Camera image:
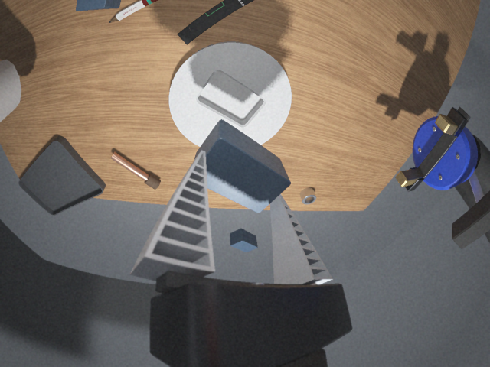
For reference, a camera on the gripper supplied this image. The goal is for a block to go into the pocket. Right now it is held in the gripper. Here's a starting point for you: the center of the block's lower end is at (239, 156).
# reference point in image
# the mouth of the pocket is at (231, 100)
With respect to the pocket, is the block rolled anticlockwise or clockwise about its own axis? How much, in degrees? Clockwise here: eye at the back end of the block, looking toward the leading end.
2° clockwise

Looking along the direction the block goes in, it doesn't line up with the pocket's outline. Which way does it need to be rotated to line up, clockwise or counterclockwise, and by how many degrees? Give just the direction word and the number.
counterclockwise 2

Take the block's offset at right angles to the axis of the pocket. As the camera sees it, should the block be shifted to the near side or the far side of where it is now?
the near side

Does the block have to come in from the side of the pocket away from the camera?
Yes

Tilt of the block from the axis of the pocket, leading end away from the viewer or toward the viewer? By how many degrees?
8° away

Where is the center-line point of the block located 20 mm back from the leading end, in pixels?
(241, 171)

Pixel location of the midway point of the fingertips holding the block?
(241, 174)

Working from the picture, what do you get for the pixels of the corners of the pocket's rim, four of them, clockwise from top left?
(216, 70), (265, 101), (243, 127), (196, 100)

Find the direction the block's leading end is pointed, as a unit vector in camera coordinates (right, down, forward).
[-0.09, -0.62, 0.78]

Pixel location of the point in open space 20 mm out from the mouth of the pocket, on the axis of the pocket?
(232, 107)

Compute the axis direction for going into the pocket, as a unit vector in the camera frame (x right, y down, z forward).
[-0.11, -0.73, 0.68]

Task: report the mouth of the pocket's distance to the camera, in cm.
20.9 cm

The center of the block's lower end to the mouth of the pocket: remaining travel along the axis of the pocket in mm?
Unclear at this size: about 65 to 87 mm. A closer look would settle it.

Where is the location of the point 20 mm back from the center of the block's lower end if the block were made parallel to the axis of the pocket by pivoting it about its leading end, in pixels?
(241, 174)

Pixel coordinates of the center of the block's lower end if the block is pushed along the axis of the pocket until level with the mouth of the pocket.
(233, 111)
